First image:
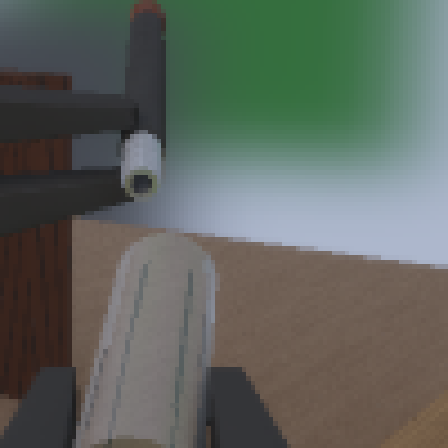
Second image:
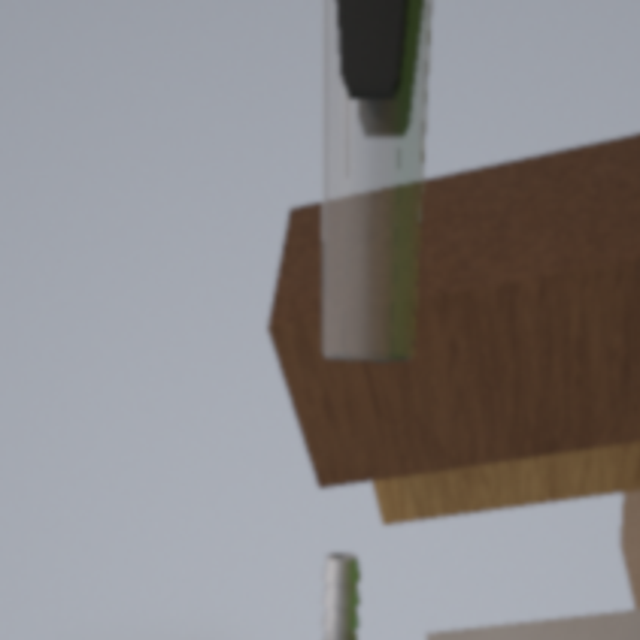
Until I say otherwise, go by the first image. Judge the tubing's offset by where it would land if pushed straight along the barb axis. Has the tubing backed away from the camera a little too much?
Yes
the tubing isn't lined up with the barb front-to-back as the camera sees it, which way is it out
back, away from the camera
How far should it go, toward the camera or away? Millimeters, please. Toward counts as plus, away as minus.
+2.3 mm
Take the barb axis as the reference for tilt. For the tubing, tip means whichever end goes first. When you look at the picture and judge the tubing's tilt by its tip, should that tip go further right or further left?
The tip should go further left.
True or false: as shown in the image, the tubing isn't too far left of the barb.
True
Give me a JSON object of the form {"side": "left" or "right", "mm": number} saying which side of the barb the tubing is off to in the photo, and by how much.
{"side": "right", "mm": 3.0}
